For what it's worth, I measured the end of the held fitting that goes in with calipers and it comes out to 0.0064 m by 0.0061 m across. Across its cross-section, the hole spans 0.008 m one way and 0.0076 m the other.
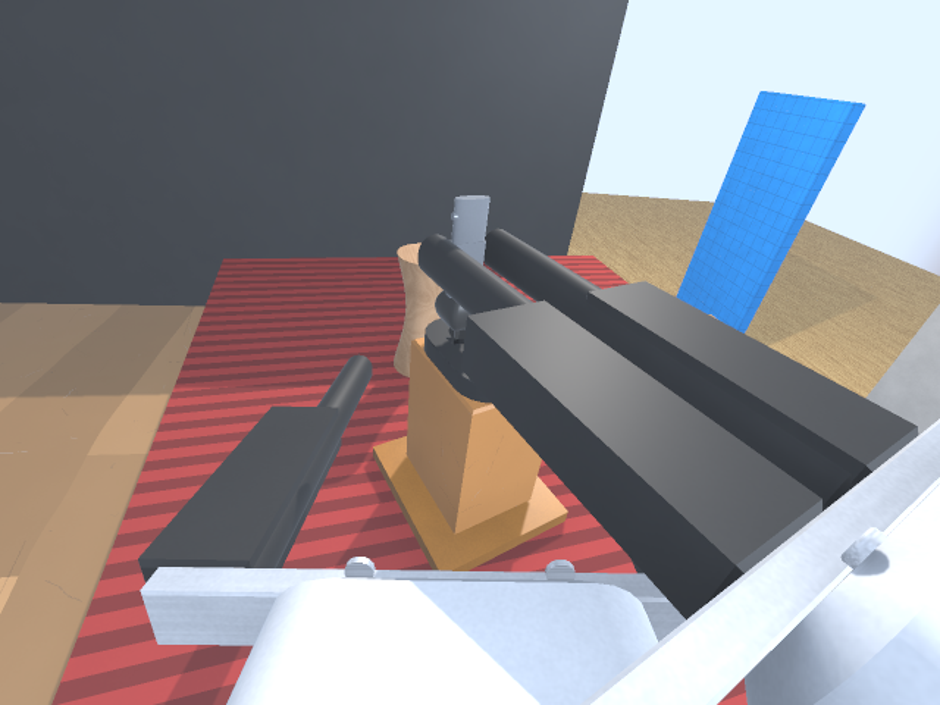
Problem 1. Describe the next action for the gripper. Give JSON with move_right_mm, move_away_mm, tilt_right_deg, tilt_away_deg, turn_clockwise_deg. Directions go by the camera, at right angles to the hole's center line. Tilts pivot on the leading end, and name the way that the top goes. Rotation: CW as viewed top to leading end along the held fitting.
{"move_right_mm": -0.2, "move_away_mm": -0.1, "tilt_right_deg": 0, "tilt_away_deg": 0, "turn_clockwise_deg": 0}
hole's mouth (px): [456, 339]
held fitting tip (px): [457, 336]
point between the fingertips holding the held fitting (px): [462, 249]
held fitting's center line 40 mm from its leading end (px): [469, 225]
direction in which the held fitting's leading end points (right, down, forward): [-0.11, 0.83, 0.55]
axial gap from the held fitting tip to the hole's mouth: 1.1 mm
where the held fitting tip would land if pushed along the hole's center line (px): [457, 339]
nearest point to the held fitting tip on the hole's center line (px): [457, 336]
